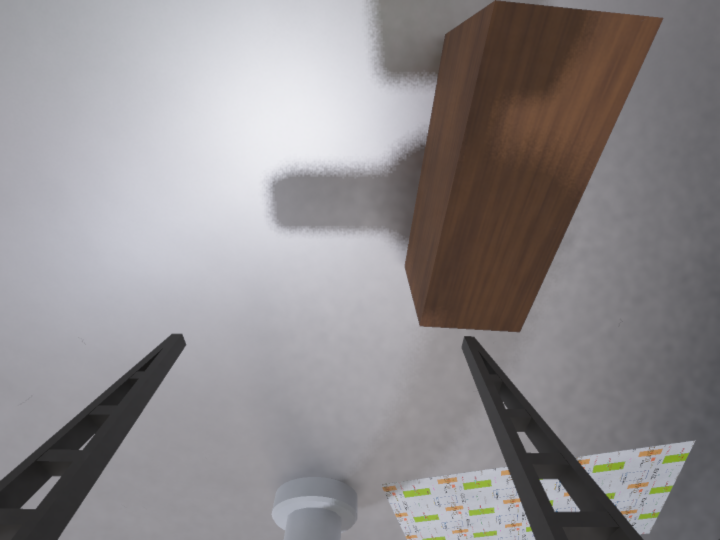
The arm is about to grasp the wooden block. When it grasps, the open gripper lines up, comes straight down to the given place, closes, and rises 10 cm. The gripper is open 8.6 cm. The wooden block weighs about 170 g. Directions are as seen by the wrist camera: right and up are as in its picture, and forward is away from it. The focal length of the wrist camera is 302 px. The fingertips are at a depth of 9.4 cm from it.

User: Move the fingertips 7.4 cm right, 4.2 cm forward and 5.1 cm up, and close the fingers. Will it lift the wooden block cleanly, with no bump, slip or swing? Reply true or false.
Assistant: true

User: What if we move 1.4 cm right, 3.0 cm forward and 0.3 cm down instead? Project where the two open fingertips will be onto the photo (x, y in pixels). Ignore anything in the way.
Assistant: (260, 328) and (471, 330)

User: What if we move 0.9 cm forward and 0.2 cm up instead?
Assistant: (199, 328) and (453, 331)
